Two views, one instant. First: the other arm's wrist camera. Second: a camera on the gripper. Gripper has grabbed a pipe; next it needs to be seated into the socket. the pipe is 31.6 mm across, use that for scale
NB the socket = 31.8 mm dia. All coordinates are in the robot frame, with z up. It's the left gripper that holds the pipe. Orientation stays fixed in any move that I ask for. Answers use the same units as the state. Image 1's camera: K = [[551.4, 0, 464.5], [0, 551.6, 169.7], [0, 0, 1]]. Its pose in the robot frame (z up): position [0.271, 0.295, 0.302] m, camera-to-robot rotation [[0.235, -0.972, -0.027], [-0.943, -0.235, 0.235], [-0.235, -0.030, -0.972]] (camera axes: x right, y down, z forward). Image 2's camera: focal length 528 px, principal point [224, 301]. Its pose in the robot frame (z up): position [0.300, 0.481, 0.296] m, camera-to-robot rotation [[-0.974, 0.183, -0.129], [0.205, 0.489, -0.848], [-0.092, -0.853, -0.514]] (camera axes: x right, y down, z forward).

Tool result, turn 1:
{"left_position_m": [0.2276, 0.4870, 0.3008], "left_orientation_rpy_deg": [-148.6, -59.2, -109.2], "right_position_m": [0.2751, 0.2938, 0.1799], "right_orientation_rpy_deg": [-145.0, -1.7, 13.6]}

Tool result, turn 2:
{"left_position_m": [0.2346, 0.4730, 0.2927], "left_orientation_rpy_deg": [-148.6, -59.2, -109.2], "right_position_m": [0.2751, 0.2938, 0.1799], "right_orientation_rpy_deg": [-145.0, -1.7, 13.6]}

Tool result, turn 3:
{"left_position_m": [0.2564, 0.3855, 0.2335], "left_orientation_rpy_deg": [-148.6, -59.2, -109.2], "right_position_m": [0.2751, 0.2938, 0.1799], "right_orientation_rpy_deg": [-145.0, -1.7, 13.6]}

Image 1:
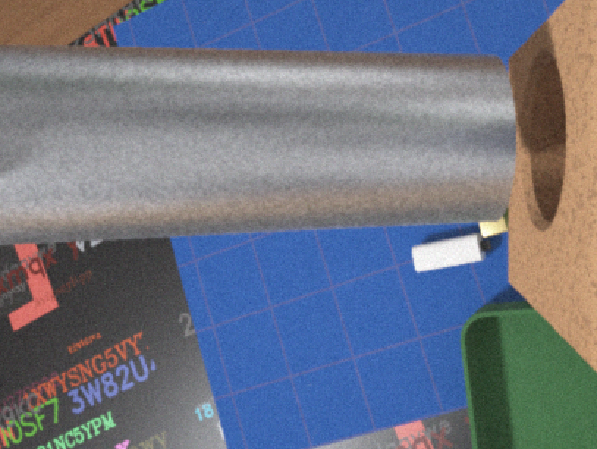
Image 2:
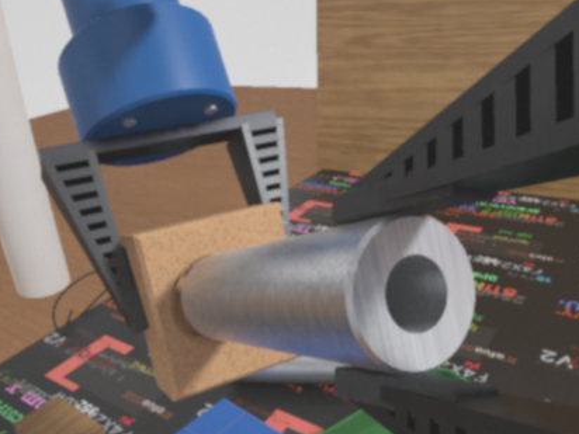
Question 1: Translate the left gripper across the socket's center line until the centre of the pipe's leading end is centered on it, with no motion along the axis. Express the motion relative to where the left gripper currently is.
[-0.0005, 0.0008, -0.0025]

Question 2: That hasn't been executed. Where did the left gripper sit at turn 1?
[0.2276, 0.4870, 0.3008]

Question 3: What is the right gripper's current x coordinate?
0.2751 m
